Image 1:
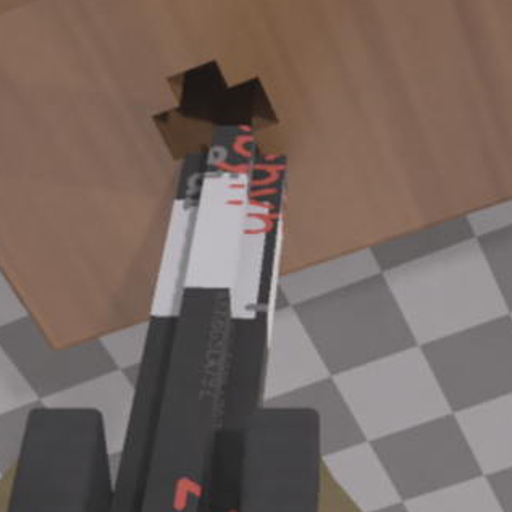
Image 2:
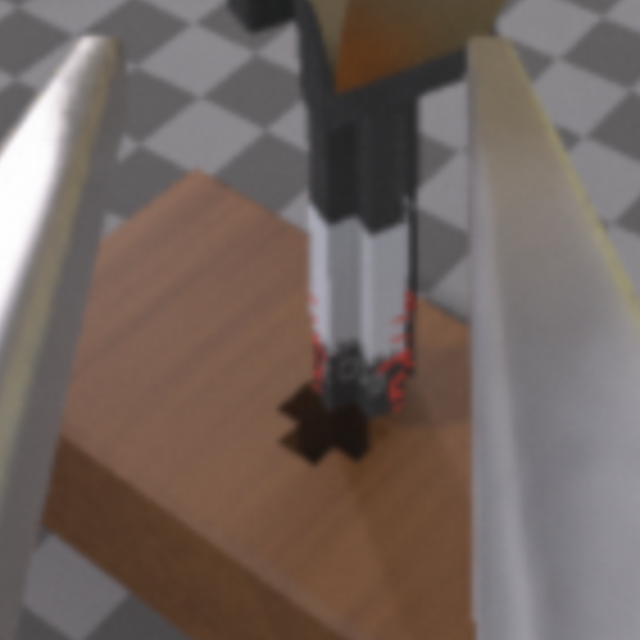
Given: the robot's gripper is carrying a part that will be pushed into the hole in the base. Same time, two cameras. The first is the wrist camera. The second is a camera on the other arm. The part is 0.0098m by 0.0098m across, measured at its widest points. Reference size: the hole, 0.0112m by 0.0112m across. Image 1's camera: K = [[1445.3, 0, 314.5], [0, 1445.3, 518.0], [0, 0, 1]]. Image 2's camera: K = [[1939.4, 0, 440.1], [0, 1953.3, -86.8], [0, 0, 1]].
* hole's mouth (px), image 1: (215, 119)
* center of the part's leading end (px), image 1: (236, 171)
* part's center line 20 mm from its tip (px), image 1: (216, 293)
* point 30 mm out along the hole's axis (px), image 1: (192, 304)
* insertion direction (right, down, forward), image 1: [0.01, -0.69, 0.72]
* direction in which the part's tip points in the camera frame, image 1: [0.05, -0.70, 0.71]
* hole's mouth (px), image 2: (332, 420)
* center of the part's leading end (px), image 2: (364, 380)
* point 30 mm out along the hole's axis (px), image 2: (319, 201)
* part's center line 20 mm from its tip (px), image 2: (364, 241)
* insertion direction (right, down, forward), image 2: [0.01, 0.82, 0.57]
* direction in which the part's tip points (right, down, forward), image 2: [-0.02, 0.81, 0.59]
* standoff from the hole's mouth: 1.4 mm
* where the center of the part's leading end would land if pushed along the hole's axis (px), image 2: (365, 390)
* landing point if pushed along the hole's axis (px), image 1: (237, 163)
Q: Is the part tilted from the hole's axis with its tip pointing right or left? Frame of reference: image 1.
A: right
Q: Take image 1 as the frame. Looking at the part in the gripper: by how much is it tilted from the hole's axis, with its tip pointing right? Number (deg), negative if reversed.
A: 2
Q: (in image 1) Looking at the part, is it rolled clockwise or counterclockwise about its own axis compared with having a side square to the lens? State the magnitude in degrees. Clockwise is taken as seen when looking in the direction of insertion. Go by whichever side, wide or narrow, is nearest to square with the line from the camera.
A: 10° counterclockwise
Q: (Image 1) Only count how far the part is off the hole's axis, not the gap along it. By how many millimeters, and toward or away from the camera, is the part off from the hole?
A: 4.4 mm away from the camera.
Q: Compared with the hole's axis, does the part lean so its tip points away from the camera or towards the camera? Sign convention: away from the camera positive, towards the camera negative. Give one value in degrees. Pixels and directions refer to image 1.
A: -1
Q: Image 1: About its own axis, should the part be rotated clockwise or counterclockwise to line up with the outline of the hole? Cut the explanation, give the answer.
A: counterclockwise
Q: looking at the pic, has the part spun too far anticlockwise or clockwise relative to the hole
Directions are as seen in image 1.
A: clockwise
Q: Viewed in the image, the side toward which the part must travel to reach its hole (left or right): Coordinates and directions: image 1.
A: Left
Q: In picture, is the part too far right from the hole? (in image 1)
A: Yes
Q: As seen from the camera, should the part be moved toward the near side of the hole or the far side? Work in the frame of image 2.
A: near
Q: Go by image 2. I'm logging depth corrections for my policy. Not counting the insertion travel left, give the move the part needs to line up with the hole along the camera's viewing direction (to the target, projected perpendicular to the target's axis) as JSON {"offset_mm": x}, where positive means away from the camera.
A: {"offset_mm": -3.7}
